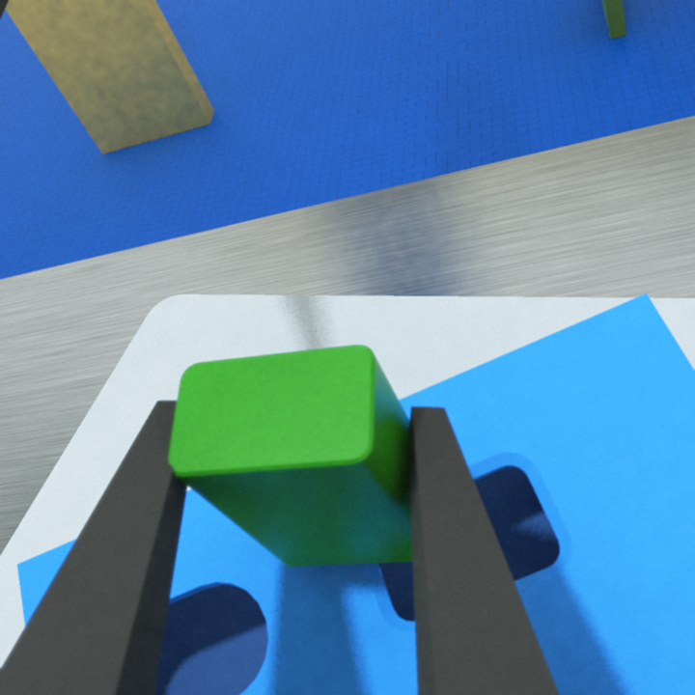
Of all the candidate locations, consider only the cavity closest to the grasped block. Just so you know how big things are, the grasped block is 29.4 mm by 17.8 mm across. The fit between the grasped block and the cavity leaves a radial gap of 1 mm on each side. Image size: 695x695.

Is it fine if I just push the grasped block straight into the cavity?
Not yet. Tilt the grasped block's back end 4 degrees down in the image, pivoting on its tip. Turn it 20 degrees counterclockwise, as seen from its back end. Move the grasped block 0.0175 m right and 0.0046 m down in the image. Then slide it straight in.
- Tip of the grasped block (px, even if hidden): [359, 515]
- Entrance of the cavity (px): [460, 539]
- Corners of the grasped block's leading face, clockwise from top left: [288, 477], [436, 466], [437, 558], [281, 565]
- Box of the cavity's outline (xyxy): [361, 456, 567, 627]
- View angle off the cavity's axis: 15 degrees
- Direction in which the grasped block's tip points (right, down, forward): [0.28, 0.49, 0.83]
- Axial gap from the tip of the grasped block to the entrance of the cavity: 0.0034 m
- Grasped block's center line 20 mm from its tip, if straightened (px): [328, 483]
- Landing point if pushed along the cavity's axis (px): [363, 520]
